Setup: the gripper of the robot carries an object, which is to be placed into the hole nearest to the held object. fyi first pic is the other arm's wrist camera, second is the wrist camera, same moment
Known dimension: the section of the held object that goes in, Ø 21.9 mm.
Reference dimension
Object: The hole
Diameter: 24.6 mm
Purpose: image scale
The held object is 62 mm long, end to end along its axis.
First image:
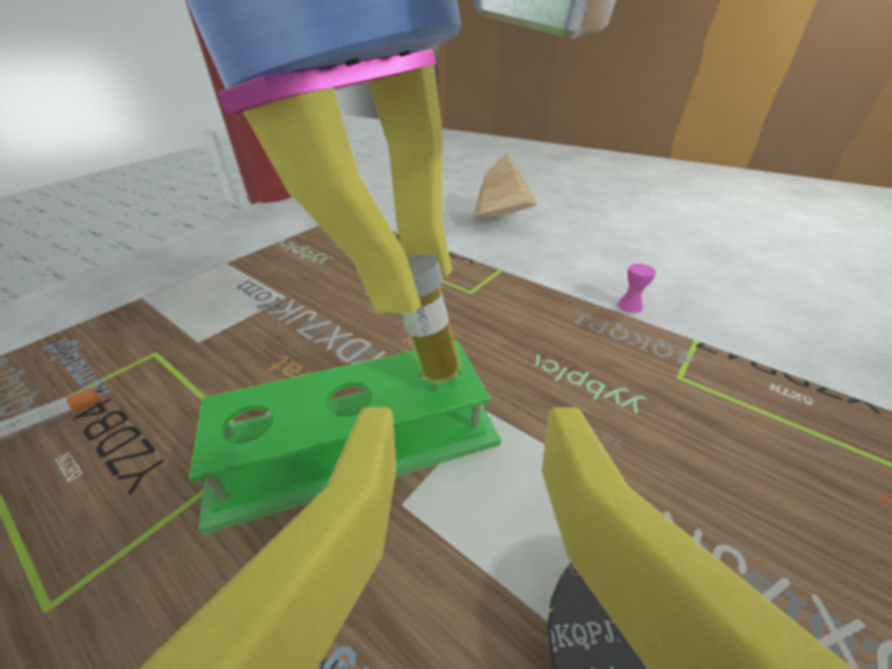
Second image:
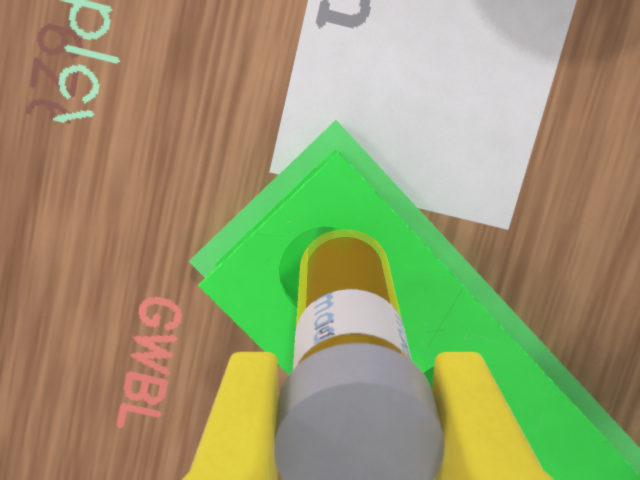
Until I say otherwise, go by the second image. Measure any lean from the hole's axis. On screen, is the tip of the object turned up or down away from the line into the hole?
up

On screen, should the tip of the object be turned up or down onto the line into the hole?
down

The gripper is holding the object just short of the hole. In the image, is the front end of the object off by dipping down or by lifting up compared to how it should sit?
up

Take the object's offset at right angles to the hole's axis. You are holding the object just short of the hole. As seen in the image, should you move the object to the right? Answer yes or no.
No

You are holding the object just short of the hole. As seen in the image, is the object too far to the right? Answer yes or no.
Yes

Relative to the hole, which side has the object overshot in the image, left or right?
Right

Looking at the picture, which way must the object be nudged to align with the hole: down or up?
Down
